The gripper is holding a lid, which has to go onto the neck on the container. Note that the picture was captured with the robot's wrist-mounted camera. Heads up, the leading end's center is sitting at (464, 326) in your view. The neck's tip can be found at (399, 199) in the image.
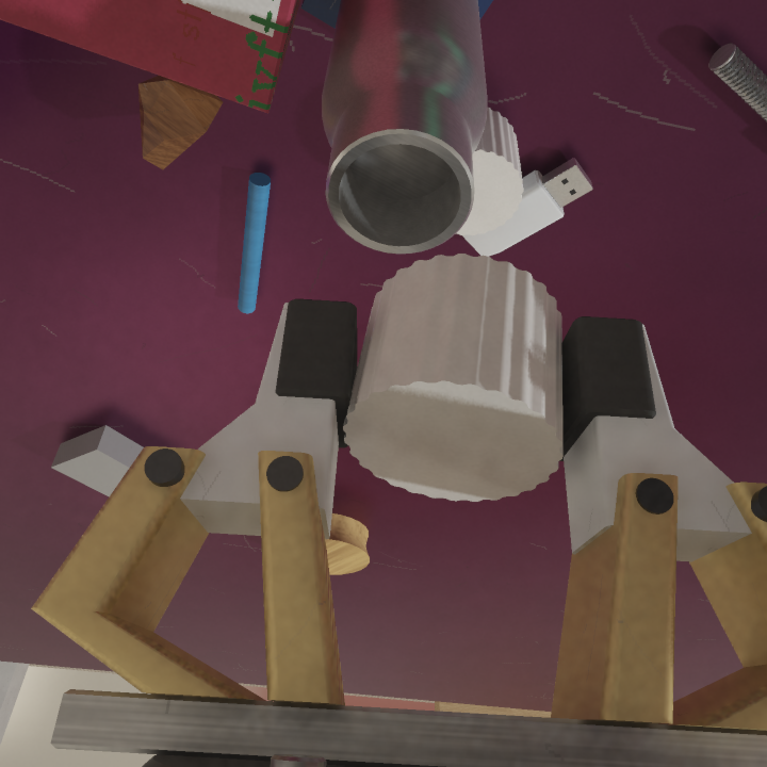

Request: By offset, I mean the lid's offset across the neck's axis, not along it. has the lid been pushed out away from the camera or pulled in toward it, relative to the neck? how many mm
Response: pushed out away from the camera, 13 mm
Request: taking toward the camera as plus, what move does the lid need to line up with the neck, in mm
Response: +13 mm
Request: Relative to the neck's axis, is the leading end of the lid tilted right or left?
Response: right
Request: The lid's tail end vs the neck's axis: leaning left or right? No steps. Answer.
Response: left
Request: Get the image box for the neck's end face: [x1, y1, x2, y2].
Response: [328, 134, 471, 253]
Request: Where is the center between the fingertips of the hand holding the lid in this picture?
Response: (457, 342)
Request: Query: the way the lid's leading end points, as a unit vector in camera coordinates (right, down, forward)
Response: [0.16, -0.78, 0.60]
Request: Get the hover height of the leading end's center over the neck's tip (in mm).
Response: 16
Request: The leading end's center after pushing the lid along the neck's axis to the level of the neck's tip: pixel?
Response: (461, 259)
